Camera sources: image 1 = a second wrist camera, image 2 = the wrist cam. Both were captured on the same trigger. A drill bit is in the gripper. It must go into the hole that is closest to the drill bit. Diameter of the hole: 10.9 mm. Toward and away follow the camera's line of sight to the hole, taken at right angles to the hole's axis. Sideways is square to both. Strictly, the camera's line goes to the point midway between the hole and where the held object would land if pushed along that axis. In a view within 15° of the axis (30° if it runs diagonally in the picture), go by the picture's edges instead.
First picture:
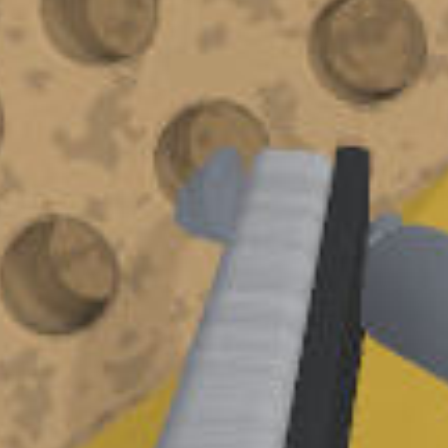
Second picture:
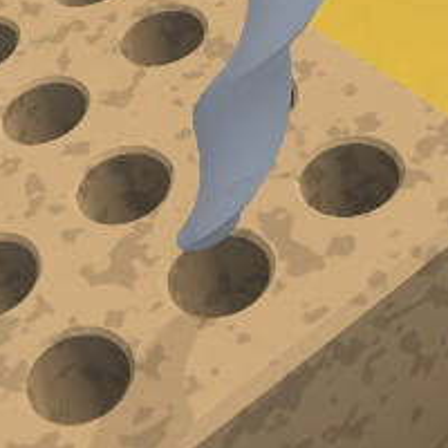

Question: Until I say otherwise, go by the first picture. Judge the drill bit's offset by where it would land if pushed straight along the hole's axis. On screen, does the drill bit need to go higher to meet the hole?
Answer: Yes
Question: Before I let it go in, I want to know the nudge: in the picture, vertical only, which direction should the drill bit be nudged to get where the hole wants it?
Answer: Up
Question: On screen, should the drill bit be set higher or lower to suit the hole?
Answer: higher
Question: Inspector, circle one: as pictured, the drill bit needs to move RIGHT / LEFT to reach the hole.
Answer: Left
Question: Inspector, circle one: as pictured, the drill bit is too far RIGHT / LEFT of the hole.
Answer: Right
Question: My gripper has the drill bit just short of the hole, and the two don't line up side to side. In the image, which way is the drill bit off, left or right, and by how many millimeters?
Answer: Right, 1.1 mm
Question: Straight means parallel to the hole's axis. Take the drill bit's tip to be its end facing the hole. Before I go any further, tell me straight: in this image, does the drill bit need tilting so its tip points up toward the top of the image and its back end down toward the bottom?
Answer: No
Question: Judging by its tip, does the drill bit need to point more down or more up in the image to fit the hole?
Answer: down
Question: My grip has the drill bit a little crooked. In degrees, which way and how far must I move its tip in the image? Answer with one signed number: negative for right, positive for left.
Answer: -23°
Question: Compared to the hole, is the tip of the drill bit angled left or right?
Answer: Left.
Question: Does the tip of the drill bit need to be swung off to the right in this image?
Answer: Yes.
